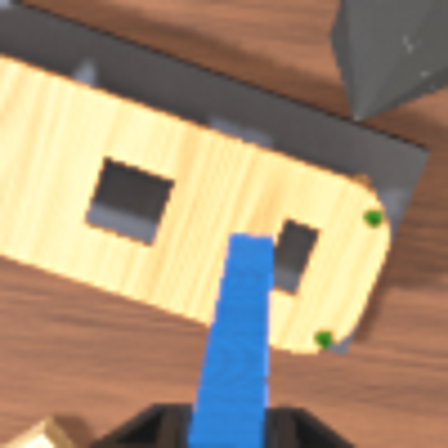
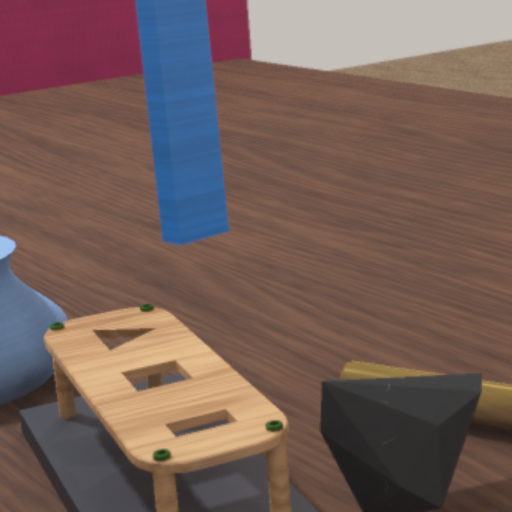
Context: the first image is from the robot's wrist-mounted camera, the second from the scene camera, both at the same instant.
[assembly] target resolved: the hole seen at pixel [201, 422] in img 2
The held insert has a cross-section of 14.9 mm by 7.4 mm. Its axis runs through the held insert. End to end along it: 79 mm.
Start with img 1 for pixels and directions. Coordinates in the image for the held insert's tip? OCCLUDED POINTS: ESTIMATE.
(250, 276)
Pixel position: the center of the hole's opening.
(291, 258)
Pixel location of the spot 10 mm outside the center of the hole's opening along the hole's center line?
(293, 273)
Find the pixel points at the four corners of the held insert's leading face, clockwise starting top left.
(229, 233), (274, 235), (270, 319), (227, 317)
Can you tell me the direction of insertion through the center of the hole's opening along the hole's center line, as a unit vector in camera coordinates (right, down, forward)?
[0.01, -0.31, 0.95]
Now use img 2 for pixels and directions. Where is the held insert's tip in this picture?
(196, 236)
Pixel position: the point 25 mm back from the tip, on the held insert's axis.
(185, 136)
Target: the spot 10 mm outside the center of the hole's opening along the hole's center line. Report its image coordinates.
(197, 384)
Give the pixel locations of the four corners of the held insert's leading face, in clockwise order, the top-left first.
(162, 241), (210, 228), (229, 231), (180, 245)
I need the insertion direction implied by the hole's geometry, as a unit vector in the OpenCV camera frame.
[0.06, 0.97, 0.24]
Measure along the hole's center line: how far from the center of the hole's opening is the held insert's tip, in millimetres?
43.2 mm
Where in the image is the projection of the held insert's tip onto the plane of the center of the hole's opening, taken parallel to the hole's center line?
(210, 399)
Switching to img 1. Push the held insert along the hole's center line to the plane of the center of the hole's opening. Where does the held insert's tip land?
(248, 209)
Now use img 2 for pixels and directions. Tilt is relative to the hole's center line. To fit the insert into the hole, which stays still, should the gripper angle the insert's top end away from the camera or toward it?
Angle the top end 3 degrees toward the camera.
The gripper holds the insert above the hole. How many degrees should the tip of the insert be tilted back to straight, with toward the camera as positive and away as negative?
-3°
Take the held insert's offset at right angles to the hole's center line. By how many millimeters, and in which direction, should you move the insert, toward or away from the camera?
13.3 mm toward the camera
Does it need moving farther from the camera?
No.
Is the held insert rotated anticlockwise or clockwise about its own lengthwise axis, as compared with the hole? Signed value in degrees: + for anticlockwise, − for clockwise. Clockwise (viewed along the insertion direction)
18
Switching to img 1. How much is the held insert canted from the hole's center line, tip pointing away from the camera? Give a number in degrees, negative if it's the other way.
1
